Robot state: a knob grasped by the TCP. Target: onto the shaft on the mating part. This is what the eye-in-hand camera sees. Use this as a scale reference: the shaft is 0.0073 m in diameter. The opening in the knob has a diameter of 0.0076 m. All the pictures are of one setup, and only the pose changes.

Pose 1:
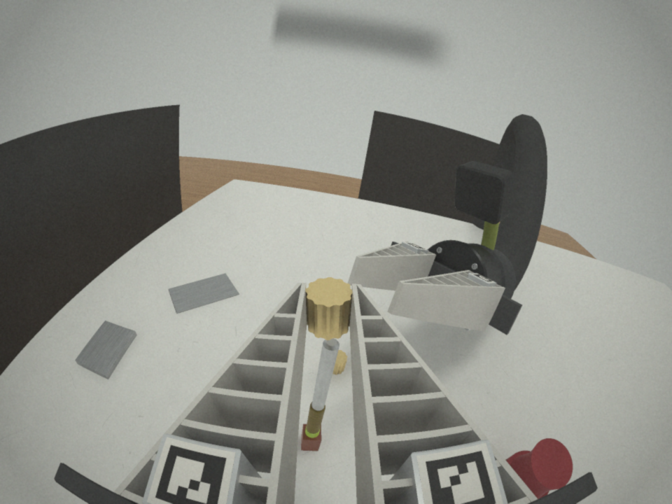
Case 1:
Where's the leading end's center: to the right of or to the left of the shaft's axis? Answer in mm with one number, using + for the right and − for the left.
-2.7
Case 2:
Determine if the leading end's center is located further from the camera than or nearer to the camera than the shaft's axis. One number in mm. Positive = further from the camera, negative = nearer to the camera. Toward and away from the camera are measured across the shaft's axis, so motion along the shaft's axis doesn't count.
-0.5
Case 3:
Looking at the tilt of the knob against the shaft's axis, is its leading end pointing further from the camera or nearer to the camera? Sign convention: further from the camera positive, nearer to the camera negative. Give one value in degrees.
1
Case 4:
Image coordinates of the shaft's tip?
(331, 342)
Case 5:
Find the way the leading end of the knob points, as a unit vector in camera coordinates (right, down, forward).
[-0.03, 0.86, 0.50]
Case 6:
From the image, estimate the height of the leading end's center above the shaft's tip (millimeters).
10.9 mm

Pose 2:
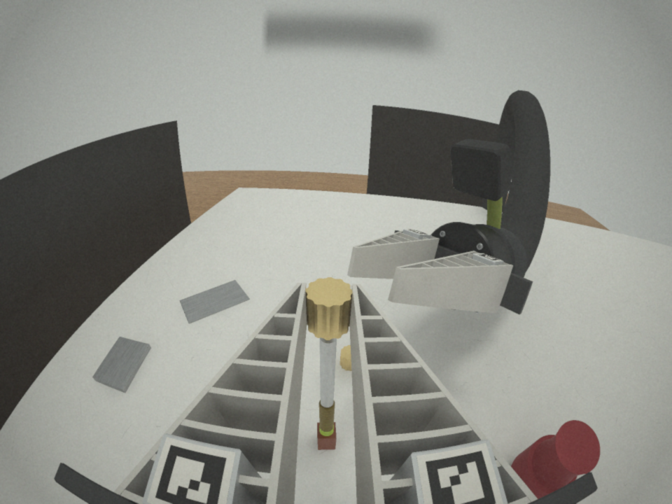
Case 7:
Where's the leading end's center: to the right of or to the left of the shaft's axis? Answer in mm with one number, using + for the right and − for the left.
0.0
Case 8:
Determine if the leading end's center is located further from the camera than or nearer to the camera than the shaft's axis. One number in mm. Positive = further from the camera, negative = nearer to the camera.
0.0
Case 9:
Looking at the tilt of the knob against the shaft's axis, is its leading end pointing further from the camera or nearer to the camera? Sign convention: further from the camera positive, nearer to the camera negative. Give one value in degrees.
0
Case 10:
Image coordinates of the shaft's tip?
(328, 334)
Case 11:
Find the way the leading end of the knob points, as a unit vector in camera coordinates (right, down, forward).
[-0.03, 0.86, 0.50]
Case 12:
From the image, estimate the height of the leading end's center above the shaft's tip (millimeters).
6.3 mm

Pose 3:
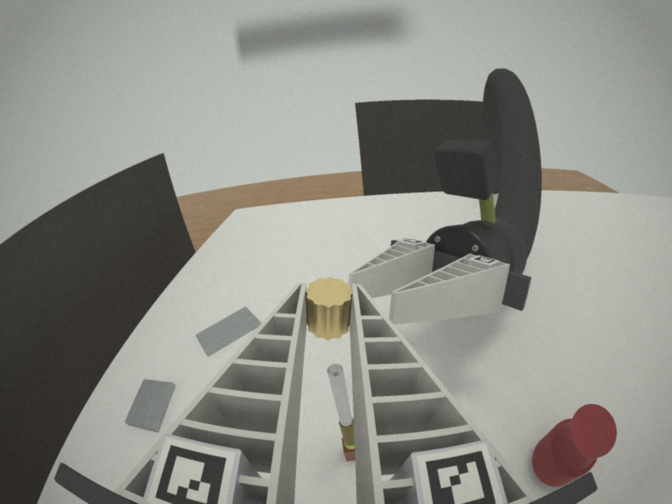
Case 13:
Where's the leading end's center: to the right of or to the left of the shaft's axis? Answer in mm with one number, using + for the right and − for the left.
1.1
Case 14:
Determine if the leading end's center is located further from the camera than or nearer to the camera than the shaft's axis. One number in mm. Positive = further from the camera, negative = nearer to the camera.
4.6
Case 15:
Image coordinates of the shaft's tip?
(334, 368)
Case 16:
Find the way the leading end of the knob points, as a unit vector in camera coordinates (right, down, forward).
[-0.03, 0.86, 0.50]
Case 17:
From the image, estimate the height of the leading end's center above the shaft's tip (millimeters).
24.0 mm

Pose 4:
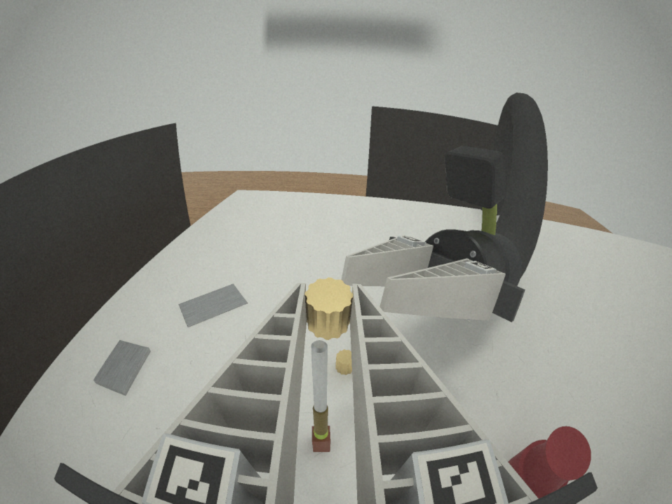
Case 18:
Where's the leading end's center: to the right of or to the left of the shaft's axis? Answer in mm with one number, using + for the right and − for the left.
3.6
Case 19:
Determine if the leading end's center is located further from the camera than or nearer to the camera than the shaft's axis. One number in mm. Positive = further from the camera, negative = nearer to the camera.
1.4
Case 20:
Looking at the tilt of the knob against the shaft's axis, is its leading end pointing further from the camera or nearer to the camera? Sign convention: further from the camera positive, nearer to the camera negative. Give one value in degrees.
9
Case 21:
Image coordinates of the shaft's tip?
(319, 344)
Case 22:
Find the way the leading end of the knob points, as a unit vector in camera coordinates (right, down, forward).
[-0.04, 0.77, 0.64]
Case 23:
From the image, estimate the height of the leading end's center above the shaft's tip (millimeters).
12.4 mm

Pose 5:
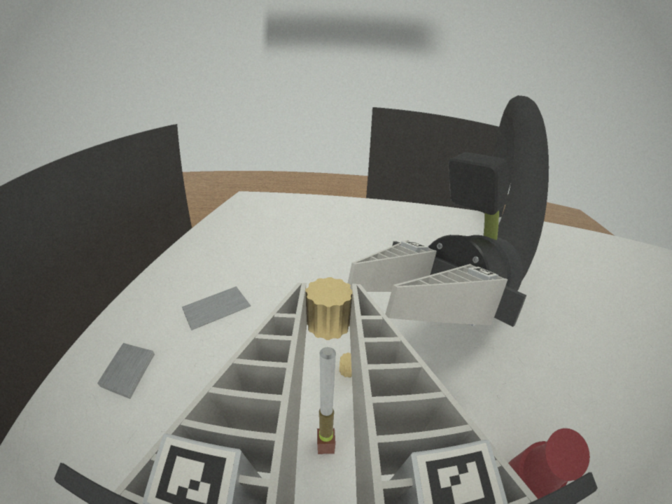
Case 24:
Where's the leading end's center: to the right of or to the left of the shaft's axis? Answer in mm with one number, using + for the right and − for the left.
0.0
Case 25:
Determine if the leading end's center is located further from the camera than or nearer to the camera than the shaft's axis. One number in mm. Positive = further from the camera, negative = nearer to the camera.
0.0
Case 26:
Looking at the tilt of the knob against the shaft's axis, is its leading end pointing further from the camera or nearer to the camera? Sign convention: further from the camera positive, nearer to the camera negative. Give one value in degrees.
0
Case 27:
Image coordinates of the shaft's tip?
(327, 351)
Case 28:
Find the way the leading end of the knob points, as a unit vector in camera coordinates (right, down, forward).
[-0.04, 0.86, 0.50]
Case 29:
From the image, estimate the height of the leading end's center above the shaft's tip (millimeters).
17.2 mm

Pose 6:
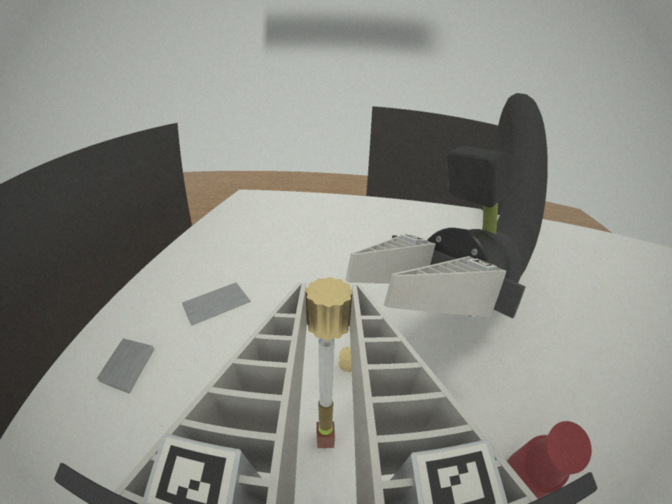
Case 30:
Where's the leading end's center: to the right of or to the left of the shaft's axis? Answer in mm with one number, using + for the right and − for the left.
0.7
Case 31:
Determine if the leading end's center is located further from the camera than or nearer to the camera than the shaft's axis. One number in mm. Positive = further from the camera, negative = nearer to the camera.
-3.7
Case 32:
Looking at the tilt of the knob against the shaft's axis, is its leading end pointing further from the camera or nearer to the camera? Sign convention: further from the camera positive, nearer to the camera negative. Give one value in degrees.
0
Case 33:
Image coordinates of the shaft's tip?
(326, 338)
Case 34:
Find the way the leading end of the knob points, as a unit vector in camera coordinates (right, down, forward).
[-0.03, 0.86, 0.50]
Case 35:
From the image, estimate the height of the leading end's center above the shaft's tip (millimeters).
13.0 mm

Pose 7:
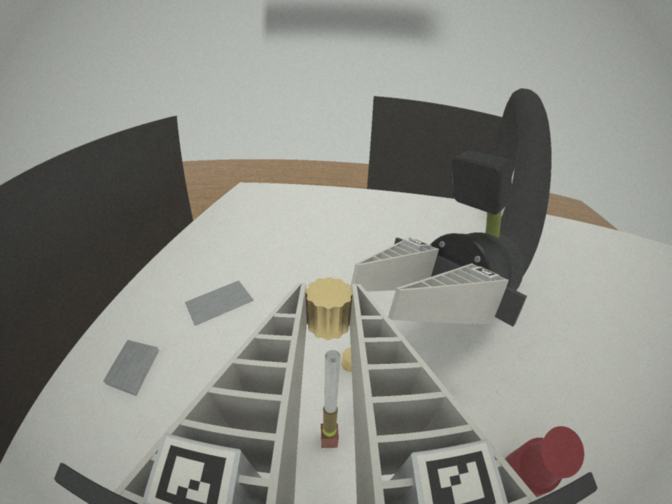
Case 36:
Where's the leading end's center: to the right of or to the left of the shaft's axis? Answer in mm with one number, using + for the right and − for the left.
-2.2
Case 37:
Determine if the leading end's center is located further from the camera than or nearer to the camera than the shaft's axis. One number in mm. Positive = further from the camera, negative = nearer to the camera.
0.0
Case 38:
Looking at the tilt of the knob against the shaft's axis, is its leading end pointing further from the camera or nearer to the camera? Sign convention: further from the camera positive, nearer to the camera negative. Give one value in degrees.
0
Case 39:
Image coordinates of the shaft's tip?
(332, 354)
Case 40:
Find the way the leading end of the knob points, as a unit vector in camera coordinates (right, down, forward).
[-0.03, 0.84, 0.54]
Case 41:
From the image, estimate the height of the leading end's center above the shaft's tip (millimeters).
20.9 mm

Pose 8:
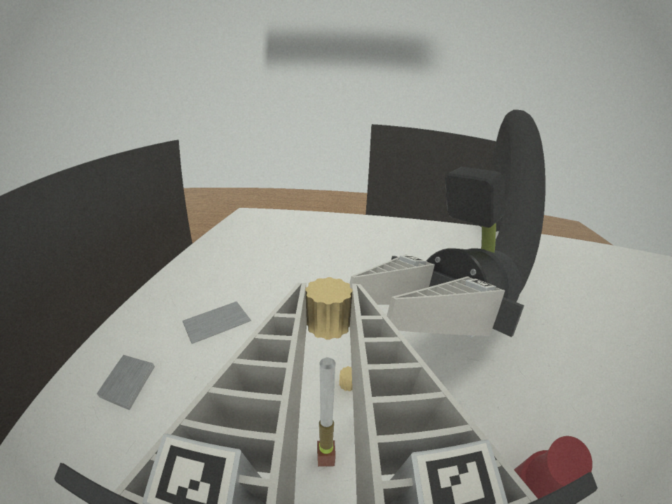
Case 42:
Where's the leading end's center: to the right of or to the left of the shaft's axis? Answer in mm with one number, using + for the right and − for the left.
0.1
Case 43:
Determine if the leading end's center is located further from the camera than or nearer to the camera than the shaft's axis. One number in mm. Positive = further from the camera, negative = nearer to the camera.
0.0
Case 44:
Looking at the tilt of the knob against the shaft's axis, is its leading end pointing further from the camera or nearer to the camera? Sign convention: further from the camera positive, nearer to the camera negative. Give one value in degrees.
0
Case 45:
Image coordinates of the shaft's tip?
(327, 361)
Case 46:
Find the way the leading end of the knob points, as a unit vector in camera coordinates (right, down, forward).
[-0.02, 0.89, 0.45]
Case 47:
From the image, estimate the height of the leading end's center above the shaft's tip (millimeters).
22.4 mm
